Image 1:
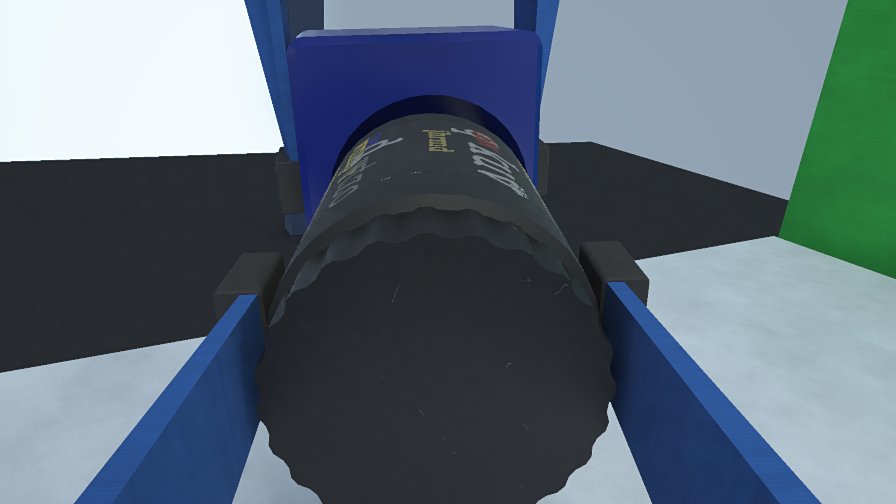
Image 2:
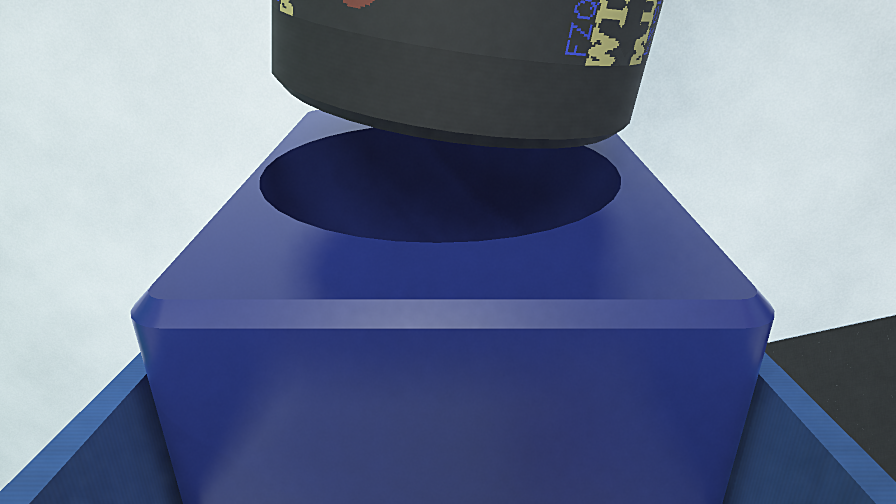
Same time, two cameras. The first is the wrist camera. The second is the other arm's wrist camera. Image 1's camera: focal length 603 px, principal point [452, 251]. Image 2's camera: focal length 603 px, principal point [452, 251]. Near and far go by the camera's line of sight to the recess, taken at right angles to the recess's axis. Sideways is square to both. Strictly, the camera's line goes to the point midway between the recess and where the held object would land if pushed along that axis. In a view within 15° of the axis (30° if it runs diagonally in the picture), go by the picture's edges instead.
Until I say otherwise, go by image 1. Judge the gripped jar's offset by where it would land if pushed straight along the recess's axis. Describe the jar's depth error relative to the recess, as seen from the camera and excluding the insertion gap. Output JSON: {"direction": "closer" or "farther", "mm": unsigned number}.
{"direction": "farther", "mm": 1}
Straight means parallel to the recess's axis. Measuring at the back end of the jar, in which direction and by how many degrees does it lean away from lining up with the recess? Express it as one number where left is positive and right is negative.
+7°
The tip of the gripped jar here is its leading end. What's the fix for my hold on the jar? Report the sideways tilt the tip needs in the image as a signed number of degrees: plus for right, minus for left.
-7°
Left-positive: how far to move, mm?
-3 mm
